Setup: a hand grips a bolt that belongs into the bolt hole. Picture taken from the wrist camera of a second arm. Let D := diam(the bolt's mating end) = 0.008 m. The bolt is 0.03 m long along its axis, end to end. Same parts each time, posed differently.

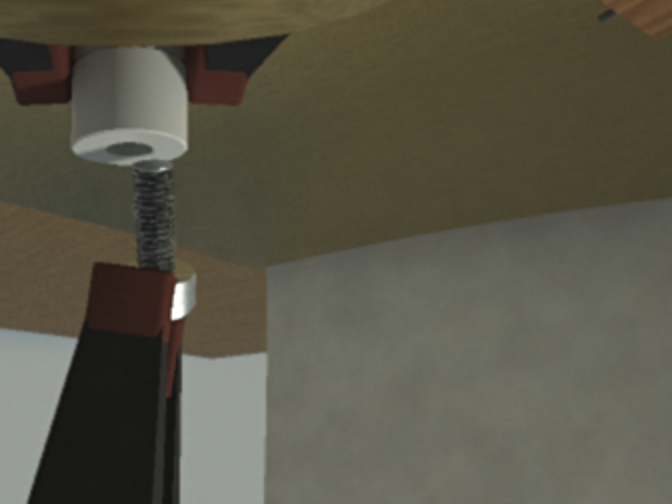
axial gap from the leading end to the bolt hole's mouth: 3.0 mm

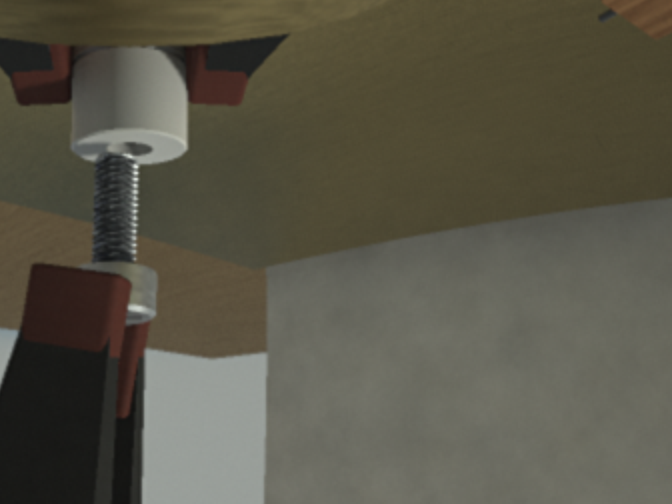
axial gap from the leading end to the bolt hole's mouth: 2.6 mm

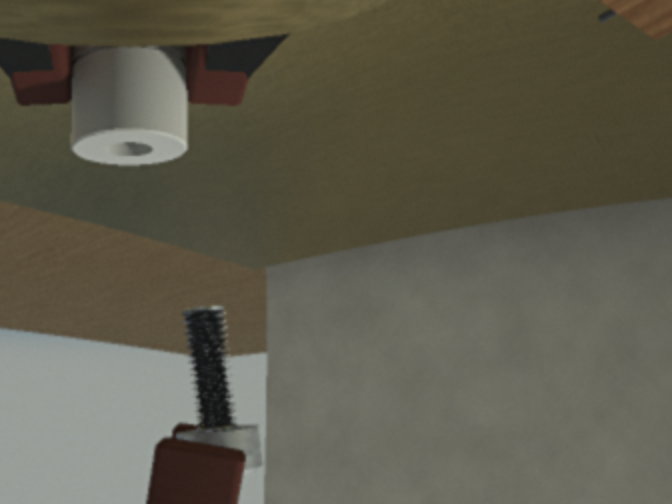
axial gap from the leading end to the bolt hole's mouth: 30.3 mm

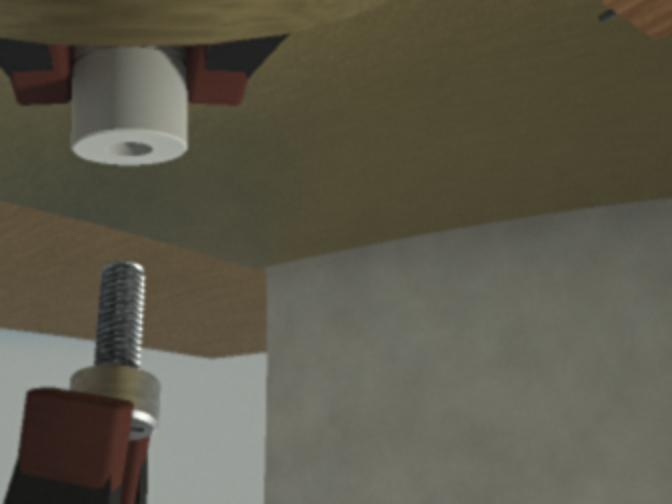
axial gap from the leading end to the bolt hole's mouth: 23.6 mm

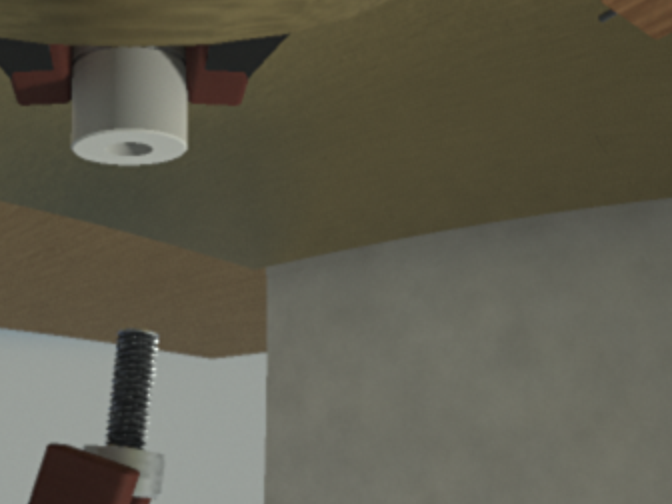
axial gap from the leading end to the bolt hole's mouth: 34.8 mm

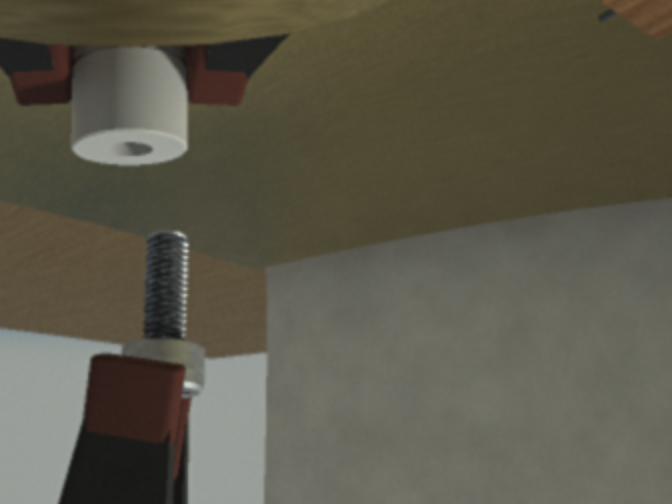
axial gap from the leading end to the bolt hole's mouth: 16.3 mm

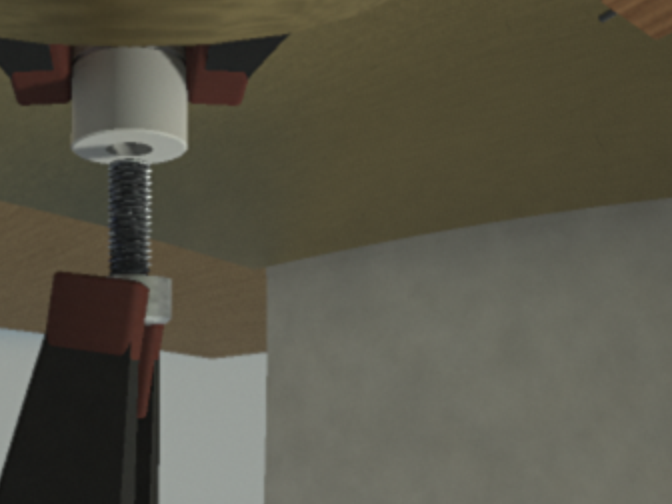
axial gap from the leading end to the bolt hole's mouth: 2.9 mm

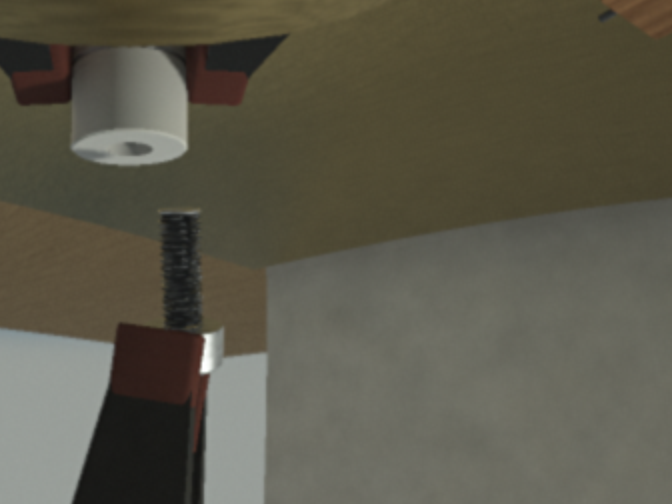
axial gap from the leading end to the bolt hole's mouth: 12.1 mm
